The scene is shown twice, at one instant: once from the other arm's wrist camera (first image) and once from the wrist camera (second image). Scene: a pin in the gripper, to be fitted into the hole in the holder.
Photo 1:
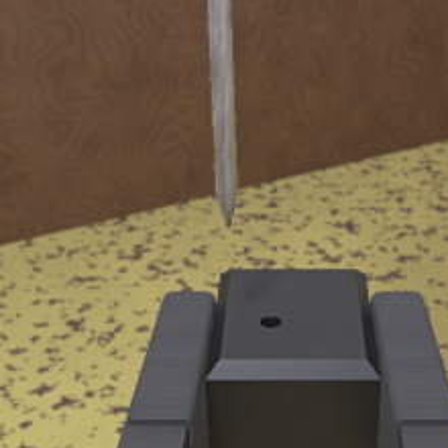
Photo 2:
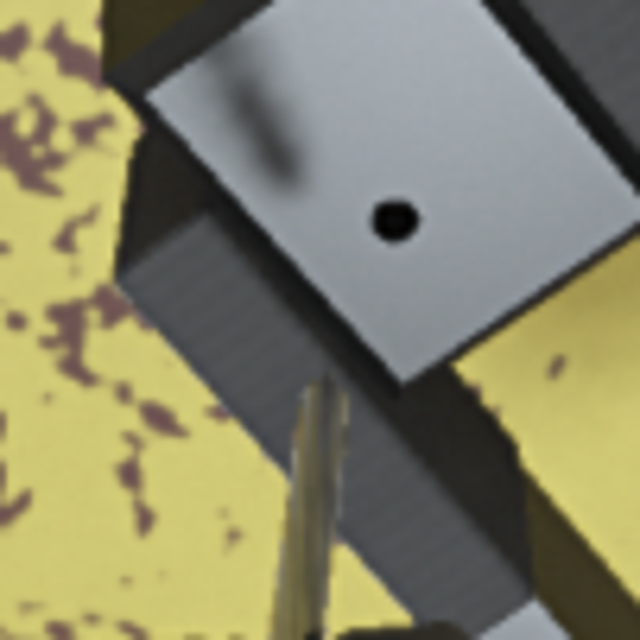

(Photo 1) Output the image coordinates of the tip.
(228, 228)

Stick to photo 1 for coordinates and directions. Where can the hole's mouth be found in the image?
(270, 322)

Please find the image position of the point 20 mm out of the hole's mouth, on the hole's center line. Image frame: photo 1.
(269, 209)

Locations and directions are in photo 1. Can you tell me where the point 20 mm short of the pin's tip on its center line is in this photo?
(223, 96)

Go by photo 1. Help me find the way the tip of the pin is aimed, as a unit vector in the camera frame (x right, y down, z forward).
[0.01, 0.93, 0.38]

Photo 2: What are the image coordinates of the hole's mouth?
(394, 220)

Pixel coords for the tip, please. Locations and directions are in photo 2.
(327, 375)

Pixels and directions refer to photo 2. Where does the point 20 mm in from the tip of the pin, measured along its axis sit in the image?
(312, 504)

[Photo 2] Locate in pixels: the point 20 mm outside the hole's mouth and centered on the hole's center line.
(415, 357)

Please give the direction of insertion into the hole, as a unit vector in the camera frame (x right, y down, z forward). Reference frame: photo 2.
[-0.16, -0.49, 0.86]

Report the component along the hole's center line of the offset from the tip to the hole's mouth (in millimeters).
16.4

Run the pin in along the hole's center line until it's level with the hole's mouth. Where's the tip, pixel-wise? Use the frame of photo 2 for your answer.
(316, 262)

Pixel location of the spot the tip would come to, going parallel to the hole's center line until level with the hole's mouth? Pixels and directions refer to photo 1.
(232, 319)

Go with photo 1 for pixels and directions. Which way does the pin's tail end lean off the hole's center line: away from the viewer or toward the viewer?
away

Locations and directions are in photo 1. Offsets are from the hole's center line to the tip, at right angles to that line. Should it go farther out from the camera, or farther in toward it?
Farther in toward the camera, 1.2 mm.

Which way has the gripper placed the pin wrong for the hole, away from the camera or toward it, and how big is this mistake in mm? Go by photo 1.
Away from the camera, 1.2 mm.

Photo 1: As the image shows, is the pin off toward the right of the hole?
No

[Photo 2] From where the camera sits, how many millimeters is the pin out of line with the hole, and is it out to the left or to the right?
5.9 mm, to the left

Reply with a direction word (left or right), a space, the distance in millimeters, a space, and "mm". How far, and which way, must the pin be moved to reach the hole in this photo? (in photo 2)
right 5.9 mm
